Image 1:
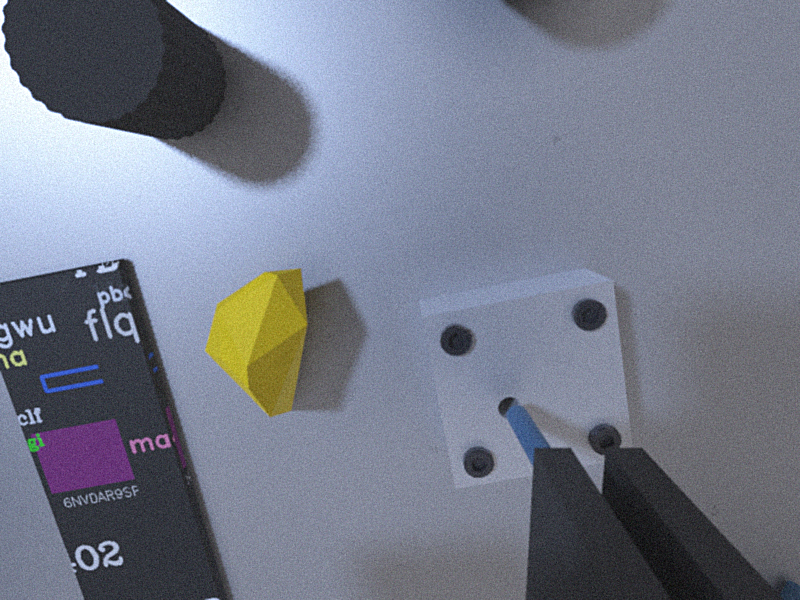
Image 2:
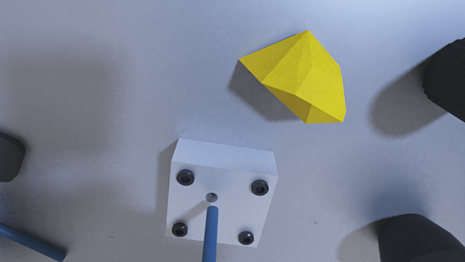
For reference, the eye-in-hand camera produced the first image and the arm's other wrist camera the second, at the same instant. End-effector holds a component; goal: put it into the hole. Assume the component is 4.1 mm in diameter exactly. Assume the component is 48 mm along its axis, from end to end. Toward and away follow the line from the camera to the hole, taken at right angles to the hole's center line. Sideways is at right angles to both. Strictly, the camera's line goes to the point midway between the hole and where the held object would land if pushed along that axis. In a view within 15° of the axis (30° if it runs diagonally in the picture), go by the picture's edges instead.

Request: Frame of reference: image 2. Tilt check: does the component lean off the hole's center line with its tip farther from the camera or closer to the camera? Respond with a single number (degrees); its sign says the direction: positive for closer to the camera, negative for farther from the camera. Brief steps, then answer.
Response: If it were straight, the component would be seen about 44° from end-on
It's seen about 46° from end-on
Its rear end leans 46 - 44 = 2° farther from the camera, so its tip points closer to the camera
So: 2
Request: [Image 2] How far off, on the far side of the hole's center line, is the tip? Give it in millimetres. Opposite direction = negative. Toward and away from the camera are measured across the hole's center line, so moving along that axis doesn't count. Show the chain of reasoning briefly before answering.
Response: Image 2: tip at (212, 209), hole at (211, 197)
Image 1: tip at (517, 415), hole at (509, 408)
Let g be the gap along the axis, d the offset away from image 2's camera, and s the offset to the right in image 2
s ≈ 0.9 mm
In image 2 it looks 4.1 mm out along the axis: 0.67 g + 0.74 d = 4.1
In image 1 it looks 0.6 mm across the axis (right is positive): 0.98 d + 0.22 s = 0.6
Solving: g = 5.7 mm, d = 0.4 mm
So: 0.4
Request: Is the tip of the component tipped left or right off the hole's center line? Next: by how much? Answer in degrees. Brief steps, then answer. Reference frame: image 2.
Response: Tip at (212, 209)
10 mm back along its center line: (210, 233)
If it were straight, that would be at (210, 232)
The difference has a component of 0.4 px right
At about 3.18 px/mm, that's 0.4 / 3.18 = 0.1 mm
Its rear end leans asin(0.1 / 10) = 1° that way, so its tip points left
So: 1 degree left
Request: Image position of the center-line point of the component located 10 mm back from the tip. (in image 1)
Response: (531, 439)
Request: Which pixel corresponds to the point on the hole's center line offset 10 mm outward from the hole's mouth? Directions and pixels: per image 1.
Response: (521, 430)
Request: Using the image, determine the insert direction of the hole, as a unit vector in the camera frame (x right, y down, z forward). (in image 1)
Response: [0.00, -0.21, 0.98]
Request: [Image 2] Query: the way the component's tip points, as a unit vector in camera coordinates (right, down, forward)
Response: [0.00, -0.50, 0.87]
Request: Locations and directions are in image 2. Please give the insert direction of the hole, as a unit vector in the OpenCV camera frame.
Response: [0.01, -0.47, 0.88]
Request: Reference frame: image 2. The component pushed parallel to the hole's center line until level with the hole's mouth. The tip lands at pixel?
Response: (213, 198)
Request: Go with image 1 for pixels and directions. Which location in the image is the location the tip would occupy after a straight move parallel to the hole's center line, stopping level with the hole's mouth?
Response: (511, 403)
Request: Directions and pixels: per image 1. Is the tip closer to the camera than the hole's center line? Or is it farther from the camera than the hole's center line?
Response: closer
